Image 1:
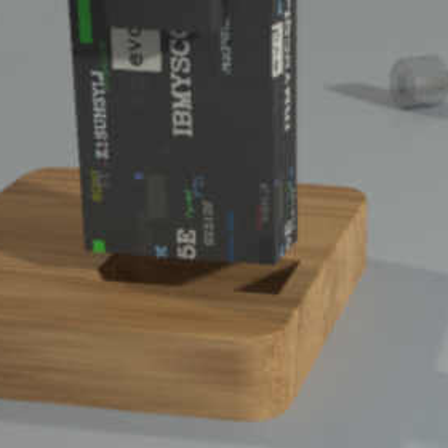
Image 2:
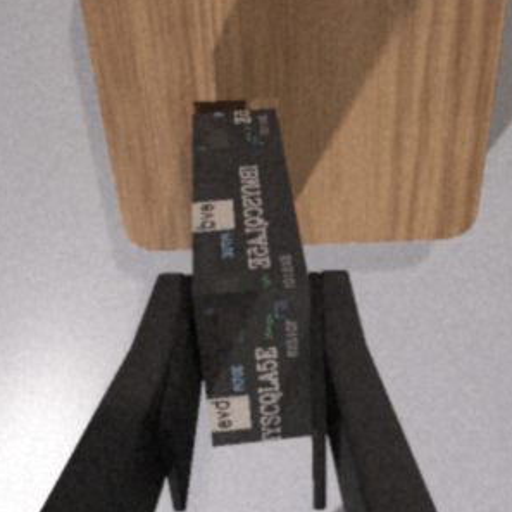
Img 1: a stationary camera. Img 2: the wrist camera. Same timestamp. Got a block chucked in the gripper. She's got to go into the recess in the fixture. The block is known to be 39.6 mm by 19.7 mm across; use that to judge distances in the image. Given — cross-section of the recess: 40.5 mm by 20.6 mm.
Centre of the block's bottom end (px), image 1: [193, 245]
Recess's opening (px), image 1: [196, 269]
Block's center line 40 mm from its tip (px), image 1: [186, 45]
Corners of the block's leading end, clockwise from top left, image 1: [84, 250], [118, 227], [297, 240], [274, 265]
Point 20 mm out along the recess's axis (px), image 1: [191, 176]
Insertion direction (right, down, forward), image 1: [-0.02, 0.87, 0.49]
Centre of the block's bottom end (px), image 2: [239, 180]
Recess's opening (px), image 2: [240, 170]
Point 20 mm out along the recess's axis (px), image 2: [238, 216]
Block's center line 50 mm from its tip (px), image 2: [252, 321]
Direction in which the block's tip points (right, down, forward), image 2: [-0.12, -0.55, 0.83]
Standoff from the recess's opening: 5 mm
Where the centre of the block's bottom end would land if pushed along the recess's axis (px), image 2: [240, 169]
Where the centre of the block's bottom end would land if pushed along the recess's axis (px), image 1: [194, 269]
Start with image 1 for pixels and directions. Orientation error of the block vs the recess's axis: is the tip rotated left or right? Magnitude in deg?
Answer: Left, 1°
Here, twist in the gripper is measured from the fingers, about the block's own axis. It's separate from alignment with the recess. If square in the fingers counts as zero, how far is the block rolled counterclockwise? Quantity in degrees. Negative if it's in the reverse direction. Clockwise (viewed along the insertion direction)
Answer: 0
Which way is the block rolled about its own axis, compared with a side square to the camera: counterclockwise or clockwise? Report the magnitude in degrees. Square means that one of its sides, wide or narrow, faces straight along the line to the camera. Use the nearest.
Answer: Clockwise, 18°
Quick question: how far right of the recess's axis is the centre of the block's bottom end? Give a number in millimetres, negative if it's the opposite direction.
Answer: 0
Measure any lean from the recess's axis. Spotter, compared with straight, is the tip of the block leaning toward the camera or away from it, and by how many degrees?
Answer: Toward the camera, 4°
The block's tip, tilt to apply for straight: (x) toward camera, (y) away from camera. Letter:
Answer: y
